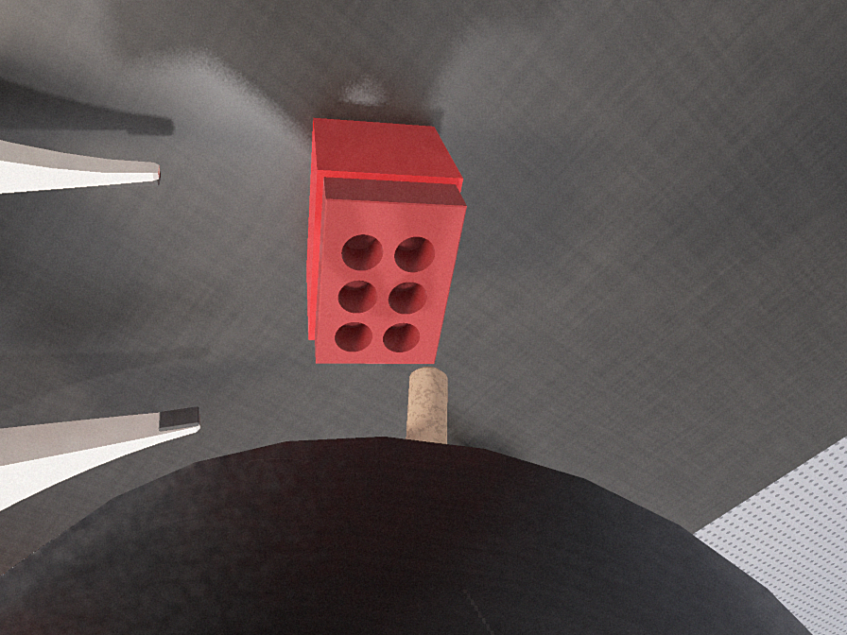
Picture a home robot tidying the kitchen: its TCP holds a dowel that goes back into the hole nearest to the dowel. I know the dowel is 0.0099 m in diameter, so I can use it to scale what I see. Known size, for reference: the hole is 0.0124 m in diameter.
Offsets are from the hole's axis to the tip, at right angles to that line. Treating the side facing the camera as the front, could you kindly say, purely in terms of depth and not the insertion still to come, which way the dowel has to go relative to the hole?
Toward the back
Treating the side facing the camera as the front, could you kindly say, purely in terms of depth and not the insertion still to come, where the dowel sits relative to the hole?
In front of it
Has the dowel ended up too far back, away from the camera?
No
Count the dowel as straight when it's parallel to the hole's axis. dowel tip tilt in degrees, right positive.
14
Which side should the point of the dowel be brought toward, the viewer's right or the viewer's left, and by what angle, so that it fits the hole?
The viewer's left, 14°
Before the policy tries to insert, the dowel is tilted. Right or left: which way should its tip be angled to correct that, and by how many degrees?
Left, 14 degrees
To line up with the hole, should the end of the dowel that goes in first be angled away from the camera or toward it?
away
